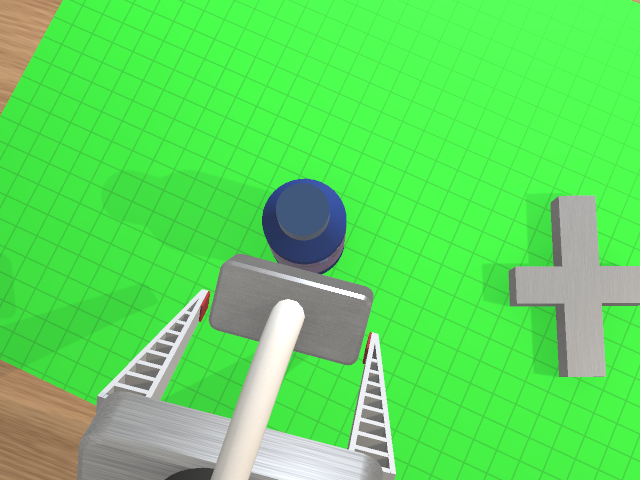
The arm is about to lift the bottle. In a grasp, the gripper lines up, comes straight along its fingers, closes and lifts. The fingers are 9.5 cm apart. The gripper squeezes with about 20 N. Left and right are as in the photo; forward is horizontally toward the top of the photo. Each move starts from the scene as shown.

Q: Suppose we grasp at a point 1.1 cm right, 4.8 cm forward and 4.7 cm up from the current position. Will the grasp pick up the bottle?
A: Yes.

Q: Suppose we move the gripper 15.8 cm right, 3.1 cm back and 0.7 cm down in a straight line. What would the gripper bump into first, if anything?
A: Nothing

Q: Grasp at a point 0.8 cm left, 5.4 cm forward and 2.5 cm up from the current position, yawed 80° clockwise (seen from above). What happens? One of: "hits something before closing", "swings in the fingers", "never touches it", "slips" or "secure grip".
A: slips

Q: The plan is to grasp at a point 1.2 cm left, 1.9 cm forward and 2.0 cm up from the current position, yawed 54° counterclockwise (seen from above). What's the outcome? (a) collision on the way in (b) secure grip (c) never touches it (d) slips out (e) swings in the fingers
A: a

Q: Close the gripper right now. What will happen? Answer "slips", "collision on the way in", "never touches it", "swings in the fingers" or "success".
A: never touches it

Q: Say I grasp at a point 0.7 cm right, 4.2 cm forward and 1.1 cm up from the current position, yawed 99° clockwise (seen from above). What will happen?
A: It's held firmly, and lifts cleanly.

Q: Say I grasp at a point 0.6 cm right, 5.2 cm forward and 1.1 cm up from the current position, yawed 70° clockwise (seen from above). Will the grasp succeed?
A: Yes.

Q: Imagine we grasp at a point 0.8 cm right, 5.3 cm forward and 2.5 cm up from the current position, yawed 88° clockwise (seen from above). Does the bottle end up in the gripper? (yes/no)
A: yes

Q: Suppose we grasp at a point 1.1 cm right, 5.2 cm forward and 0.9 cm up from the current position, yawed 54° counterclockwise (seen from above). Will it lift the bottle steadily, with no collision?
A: Yes

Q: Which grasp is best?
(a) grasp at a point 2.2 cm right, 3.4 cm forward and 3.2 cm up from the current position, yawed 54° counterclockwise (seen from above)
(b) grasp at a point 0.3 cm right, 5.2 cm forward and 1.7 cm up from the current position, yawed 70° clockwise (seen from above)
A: (b)

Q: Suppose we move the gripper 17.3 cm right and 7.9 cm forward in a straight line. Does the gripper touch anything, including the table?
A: Yes

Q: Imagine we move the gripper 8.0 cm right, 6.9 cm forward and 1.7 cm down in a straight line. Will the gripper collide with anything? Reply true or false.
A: true
